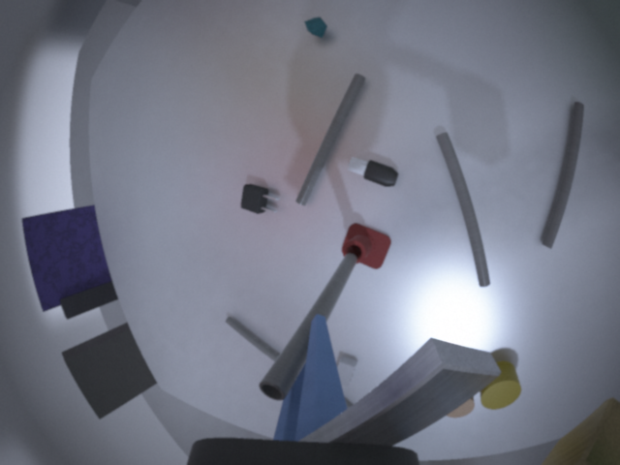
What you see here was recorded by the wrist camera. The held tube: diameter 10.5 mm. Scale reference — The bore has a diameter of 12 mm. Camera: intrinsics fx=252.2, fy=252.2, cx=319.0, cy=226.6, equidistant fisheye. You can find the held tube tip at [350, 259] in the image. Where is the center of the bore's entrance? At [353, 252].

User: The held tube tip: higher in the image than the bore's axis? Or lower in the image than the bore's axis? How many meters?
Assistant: 0.0040 m lower
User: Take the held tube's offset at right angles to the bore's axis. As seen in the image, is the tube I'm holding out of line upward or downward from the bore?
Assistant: downward
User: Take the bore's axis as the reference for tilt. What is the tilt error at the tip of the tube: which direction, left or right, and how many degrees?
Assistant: Left, 6°
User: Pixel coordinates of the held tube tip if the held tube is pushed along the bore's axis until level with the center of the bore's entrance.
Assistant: [353, 257]
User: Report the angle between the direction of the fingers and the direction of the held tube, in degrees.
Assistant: 20
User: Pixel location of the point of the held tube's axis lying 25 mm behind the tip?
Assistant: [342, 273]
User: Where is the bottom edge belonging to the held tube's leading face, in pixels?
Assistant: [350, 266]
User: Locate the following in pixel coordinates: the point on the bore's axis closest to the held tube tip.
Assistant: [351, 255]
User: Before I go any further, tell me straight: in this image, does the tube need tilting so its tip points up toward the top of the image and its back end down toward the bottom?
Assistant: No
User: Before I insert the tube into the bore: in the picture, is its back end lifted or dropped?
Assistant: Dropped
